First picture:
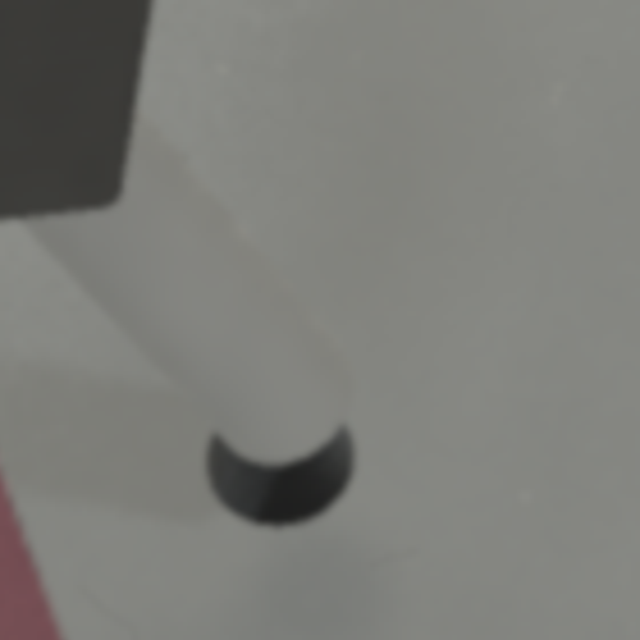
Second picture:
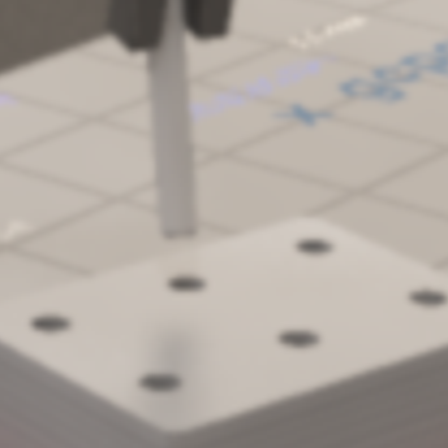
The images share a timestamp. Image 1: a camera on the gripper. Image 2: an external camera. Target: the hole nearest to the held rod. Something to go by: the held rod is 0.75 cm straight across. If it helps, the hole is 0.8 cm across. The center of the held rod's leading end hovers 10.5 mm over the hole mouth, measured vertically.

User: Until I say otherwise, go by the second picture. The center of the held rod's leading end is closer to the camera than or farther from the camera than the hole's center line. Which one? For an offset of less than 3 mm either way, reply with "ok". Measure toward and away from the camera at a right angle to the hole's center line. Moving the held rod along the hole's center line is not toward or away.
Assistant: ok
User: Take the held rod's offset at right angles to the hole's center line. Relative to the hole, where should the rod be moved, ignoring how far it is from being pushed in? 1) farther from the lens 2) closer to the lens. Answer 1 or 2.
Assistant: 1
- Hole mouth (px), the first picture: (280, 459)
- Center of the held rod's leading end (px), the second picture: (179, 236)
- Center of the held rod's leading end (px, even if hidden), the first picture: (292, 404)
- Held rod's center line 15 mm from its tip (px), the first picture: (169, 265)
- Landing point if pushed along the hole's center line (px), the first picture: (311, 498)
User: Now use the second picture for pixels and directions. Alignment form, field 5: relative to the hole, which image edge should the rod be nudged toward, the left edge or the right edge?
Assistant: Right edge
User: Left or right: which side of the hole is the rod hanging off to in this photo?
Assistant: left
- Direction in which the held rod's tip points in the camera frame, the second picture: [0.08, 0.97, 0.21]
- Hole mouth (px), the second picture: (187, 284)
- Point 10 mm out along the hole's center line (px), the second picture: (188, 234)
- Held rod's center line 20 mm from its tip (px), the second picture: (171, 129)
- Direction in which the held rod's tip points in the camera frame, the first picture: [0.44, 0.50, 0.75]
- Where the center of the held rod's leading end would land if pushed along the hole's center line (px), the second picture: (178, 288)
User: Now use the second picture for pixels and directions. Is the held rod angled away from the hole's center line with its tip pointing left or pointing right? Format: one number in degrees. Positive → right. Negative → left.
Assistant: 6
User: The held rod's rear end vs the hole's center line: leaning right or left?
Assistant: Left
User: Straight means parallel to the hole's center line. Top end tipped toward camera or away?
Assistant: away
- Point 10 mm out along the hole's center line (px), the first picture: (261, 369)
